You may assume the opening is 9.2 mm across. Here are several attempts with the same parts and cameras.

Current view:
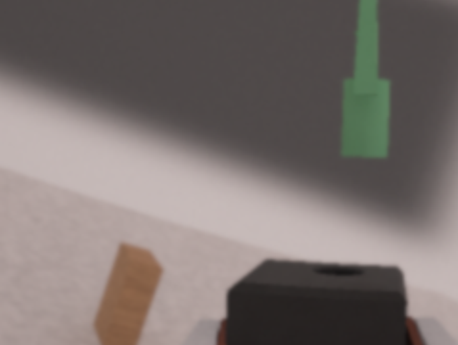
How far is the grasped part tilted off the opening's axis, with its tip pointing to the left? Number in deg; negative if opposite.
0.1
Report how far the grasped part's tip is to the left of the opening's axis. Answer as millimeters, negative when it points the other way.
-4
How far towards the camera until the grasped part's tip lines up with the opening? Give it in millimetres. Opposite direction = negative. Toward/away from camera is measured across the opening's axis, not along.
-1
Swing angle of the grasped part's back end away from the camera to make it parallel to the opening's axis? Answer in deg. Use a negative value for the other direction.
0.1
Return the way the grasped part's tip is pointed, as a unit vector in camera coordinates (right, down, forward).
[-0.04, 1.00, -0.08]

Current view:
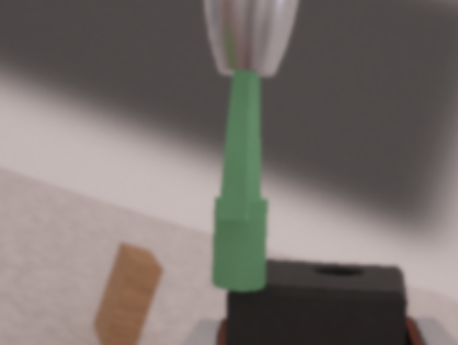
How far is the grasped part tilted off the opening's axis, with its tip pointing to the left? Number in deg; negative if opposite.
0.0
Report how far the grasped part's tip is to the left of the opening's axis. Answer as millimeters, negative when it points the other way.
17
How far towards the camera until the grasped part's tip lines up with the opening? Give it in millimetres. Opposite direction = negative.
-18
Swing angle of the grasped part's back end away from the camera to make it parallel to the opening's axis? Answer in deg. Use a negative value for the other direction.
0.0
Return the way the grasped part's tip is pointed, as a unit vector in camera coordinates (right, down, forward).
[-0.04, 1.00, -0.08]

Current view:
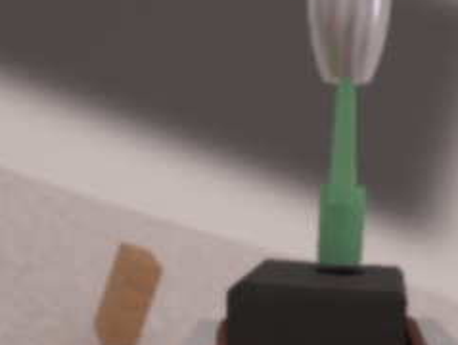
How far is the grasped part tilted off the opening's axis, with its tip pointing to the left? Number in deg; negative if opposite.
0.0
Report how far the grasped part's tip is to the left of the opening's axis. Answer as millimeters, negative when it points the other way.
0
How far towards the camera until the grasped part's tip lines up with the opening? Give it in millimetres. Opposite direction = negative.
0
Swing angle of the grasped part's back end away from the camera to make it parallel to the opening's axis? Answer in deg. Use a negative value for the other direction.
0.0
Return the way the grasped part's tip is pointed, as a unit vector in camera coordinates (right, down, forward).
[-0.04, 1.00, -0.08]

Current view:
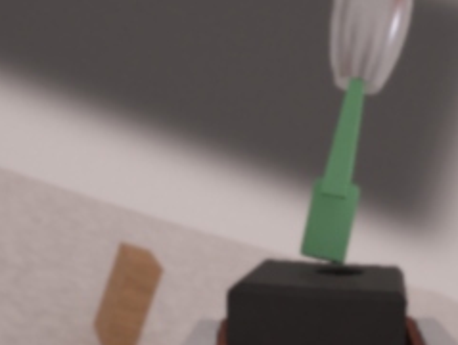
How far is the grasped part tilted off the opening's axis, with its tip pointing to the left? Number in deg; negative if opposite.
9.1
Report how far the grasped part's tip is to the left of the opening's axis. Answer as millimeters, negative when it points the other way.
3
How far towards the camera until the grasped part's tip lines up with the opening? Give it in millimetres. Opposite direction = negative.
-4
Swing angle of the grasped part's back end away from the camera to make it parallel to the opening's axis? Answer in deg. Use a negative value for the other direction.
-12.9
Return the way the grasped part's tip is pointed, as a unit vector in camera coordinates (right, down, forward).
[-0.21, 0.94, -0.28]

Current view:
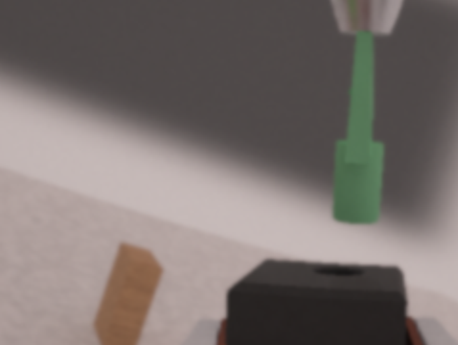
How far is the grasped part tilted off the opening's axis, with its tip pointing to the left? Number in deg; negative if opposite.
1.0
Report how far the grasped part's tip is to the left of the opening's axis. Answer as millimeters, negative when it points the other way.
-3
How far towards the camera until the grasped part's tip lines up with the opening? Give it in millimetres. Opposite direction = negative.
-3
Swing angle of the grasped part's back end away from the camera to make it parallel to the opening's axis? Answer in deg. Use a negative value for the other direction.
6.2
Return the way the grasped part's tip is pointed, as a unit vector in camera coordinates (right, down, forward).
[-0.05, 1.00, 0.03]

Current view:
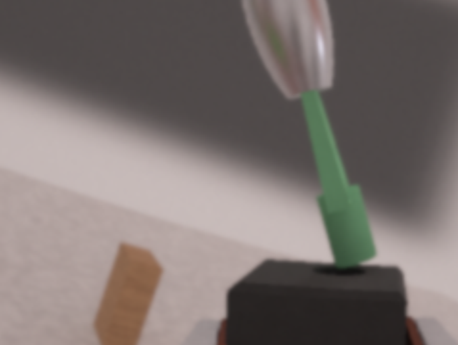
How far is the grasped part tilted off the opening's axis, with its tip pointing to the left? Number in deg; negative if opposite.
-17.8
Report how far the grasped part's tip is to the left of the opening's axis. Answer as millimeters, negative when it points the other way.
-3
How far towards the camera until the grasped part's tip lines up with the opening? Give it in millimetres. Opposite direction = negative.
4
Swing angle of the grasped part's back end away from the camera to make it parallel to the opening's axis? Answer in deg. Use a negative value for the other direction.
2.0
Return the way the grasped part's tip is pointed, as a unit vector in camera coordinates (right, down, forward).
[0.27, 0.96, -0.07]

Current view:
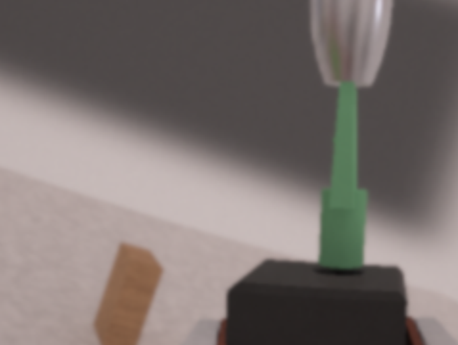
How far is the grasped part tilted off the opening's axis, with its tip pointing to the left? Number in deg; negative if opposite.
0.1
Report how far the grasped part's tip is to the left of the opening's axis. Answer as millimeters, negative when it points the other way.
0
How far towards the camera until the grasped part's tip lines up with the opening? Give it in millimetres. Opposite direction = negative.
0
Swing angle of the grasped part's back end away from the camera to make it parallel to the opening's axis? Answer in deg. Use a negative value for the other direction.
-0.1
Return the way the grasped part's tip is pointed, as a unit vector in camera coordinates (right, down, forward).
[-0.04, 1.00, -0.08]

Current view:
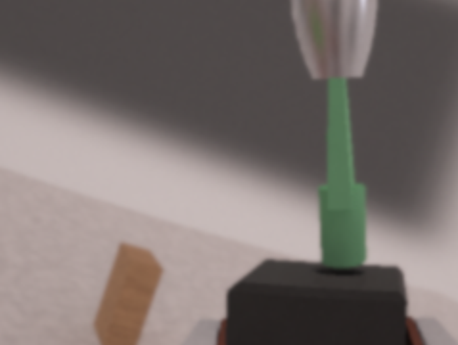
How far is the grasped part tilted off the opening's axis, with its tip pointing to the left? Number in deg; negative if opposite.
-4.3
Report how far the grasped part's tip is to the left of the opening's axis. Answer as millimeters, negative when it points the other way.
-1
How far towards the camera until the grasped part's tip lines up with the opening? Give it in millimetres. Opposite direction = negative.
-1
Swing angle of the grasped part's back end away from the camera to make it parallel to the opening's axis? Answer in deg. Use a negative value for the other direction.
6.2
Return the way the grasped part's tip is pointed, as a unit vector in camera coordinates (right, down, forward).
[0.04, 1.00, 0.02]
